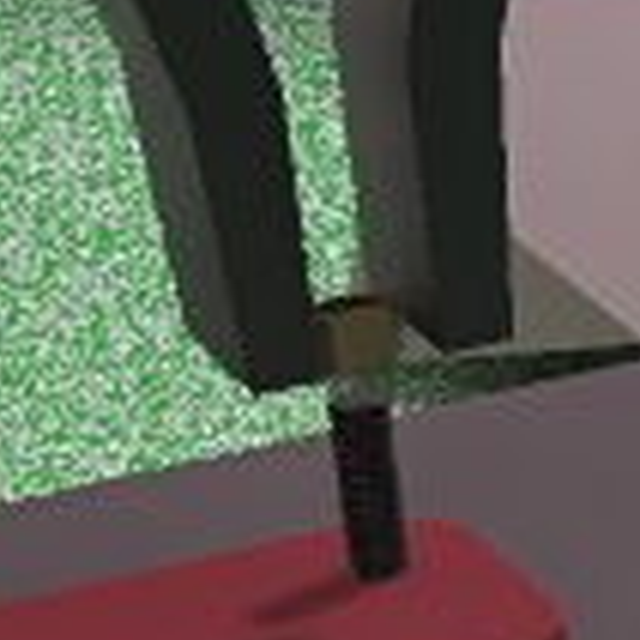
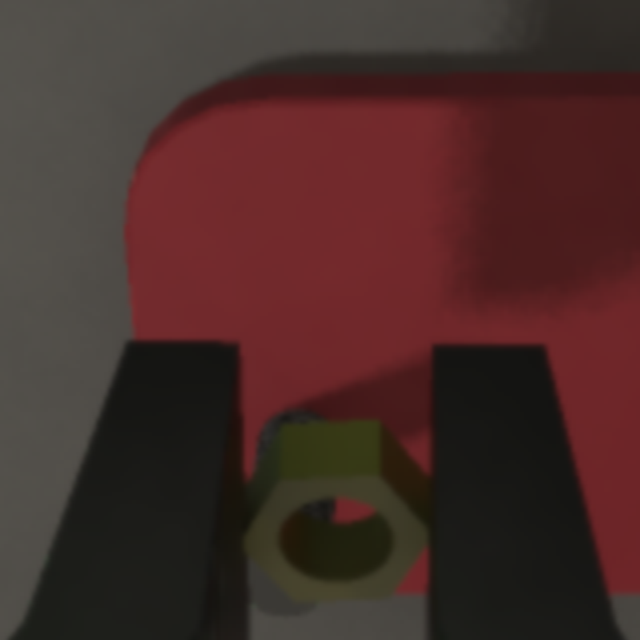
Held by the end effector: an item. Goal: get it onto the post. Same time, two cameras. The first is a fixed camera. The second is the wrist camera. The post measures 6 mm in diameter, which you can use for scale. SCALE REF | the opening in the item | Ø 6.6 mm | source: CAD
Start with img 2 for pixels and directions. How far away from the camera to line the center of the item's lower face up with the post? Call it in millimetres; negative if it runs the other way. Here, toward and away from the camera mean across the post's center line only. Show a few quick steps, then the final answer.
Img 2: leading end at (337, 480), post at (283, 583)
Img 1: leading end at (350, 364), post at (357, 396)
Let g be the gap along the axis, d the offset away from img 2's camera, and s the offset to the right in img 2
s ≈ 2.7 mm
In img 2 it looks -6.3 mm out along the axis: 0.61 g + 0.79 d - 0.01 s = -6.3
In img 1 it looks 2.8 mm out along the axis: 0.95 g + 0.3 d - 0.06 s = 2.8
Solving: g = 7.4 mm, d = -13.7 mm
So: 13.7

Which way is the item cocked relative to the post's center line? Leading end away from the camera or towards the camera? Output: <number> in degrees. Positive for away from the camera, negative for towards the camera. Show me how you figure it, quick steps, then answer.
If it were straight, the item would be seen about 35° from end-on
It's seen about 42° from end-on
Its rear end leans 42 - 35 = 7° away from the camera, so its leading end points towards the camera
So: -7

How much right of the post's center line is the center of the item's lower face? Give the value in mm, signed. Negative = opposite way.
2.7
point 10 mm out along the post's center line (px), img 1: (344, 287)
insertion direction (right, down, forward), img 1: [0.10, 0.87, 0.48]
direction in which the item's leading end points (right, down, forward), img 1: [0.17, 0.91, 0.38]
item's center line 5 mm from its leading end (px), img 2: (336, 539)
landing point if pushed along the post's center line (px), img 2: (343, 412)
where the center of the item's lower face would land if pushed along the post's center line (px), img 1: (360, 446)

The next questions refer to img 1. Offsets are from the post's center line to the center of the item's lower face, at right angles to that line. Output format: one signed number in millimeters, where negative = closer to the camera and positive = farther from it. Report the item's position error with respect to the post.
-13.8
